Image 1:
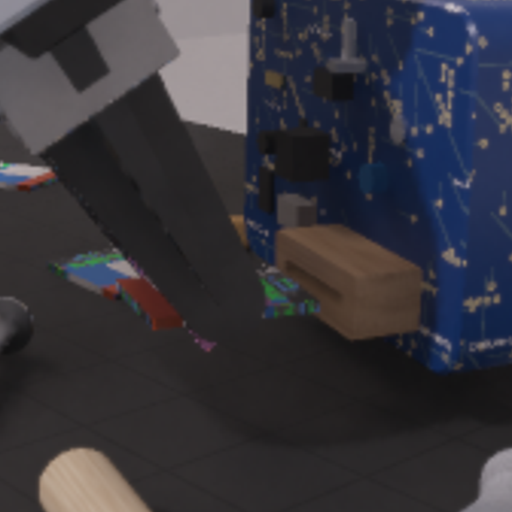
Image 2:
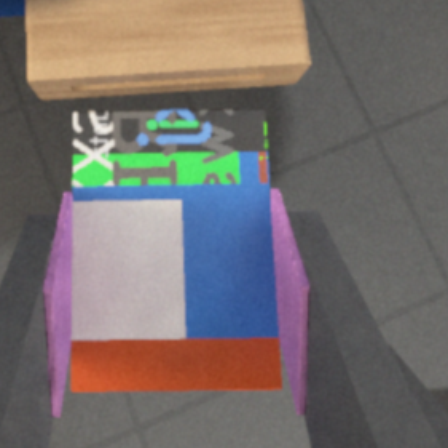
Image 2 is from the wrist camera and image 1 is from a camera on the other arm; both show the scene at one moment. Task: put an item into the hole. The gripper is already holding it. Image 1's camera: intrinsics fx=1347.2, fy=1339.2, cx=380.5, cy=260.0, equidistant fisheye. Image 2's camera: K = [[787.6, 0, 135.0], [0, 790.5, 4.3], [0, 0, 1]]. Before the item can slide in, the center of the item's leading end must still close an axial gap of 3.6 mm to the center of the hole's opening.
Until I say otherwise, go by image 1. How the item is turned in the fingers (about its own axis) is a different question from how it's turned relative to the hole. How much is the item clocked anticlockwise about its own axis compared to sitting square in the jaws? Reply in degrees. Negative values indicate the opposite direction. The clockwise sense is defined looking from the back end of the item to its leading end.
0
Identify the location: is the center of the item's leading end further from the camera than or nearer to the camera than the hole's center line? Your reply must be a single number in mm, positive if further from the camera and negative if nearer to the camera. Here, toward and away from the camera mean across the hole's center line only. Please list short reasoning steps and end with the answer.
Image 1: leading end at [295, 287], hole at [312, 282]
Image 2: leading end at [168, 111], hole at [168, 82]
Let g be the gap along the axis, d the offset away from image 1's camera, and s the offset downward in image 1
s ≈ 0.5 mm
In image 1 it looks 3.4 mm out along the axis: 0.91 g + 0.43 d = 3.4
In image 2 it looks -0.2 mm across the axis (right is positive): -0.95 d + 0.31 s = -0.2
Solving: g = 3.6 mm, d = 0.4 mm
=> +0.4
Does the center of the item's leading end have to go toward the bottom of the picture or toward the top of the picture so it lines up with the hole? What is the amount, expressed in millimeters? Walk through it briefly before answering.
Leading end at [295, 287], hole at [312, 282]
Gap along the axis ≈ 3.6 mm
Pushed straight in, it lands at [312, 285]
Its miss has a component of 2.6 px toward the bottom of the picture
Scale that way ≈ 5.21 px/mm
Offset = 2.6 / 5.21 = 0.5 mm
=> 0.5 mm up
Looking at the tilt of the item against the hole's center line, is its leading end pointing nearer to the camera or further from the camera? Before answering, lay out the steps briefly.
If it were straight, the item would be seen about 66° from end-on
It's seen about 68° from end-on
Its back end leans 68 - 66 = 2° further from the camera, so its leading end points nearer to the camera
=> nearer
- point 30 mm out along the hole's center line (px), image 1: [164, 299]
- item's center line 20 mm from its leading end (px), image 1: [195, 297]
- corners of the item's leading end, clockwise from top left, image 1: [272, 264], [320, 300], [320, 311], [271, 274]
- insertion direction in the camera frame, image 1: [0.88, -0.10, 0.47]
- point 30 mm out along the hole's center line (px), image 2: [186, 337]
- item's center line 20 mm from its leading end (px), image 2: [173, 278]
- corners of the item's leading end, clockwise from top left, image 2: [73, 111], [264, 107], [262, 110], [75, 114]
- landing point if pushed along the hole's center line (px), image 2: [166, 83]
